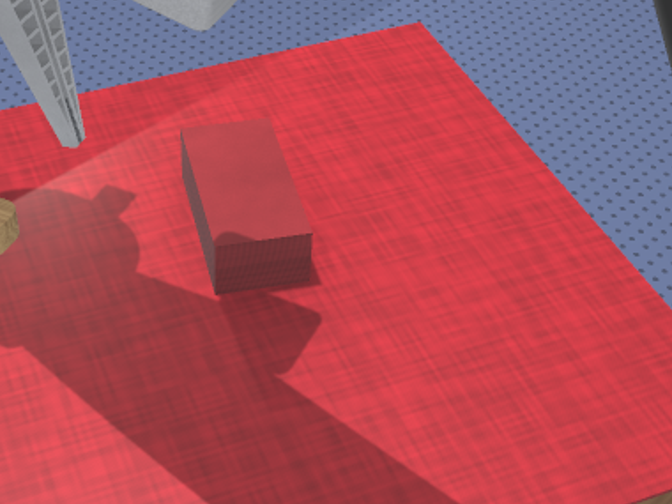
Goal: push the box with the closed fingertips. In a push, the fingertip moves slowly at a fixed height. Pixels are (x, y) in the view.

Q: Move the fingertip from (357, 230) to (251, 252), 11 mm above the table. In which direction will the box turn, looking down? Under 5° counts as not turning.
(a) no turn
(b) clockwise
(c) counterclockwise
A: b
